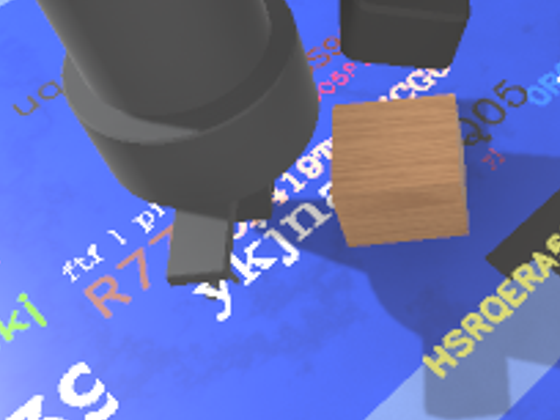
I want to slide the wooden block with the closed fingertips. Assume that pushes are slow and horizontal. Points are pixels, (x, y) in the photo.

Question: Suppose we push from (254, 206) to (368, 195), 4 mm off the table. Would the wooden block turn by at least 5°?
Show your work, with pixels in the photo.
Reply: In the photo, it goes mostly right.
The center of mass is at (401, 170). Projected to the push's height, it's at (406, 190).
The push's line passes through the center of mass.
Pushing right, through the center of mass, slides it with almost no turn.
Answer: No.
